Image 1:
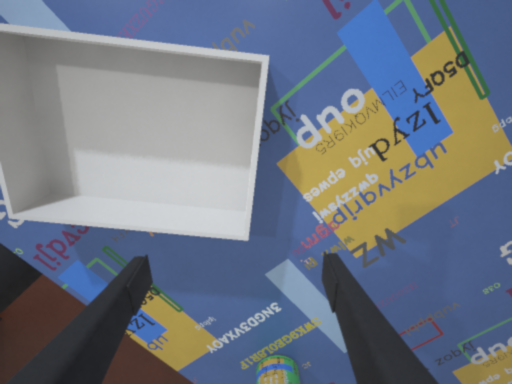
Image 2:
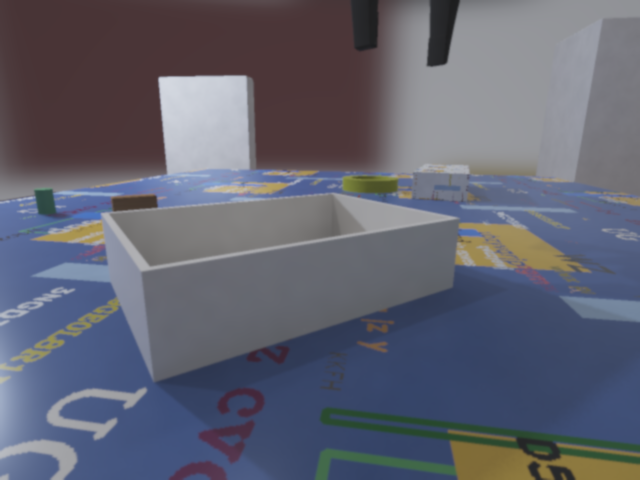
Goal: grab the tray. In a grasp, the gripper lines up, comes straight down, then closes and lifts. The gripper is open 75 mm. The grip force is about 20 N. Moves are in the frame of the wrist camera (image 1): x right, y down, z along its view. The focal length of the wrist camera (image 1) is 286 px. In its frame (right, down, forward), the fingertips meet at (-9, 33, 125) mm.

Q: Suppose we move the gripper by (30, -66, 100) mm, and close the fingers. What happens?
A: It's held firmly, and lifts cleanly.

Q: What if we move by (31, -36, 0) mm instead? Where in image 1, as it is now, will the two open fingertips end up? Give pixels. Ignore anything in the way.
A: (222, 185) and (394, 182)

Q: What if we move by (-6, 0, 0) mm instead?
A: (135, 268) and (307, 265)
